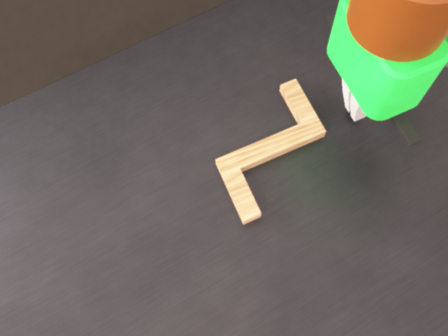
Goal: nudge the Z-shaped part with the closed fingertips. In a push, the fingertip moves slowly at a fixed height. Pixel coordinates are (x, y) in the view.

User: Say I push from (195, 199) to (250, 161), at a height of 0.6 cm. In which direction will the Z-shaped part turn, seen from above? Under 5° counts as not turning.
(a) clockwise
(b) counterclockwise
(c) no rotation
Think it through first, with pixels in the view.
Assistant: In the view, it goes mostly right.
The center of mass is at (271, 147).
The push's line passes through the center of mass.
Pushing right, through the center of mass, slides it with almost no turn.
Answer: c
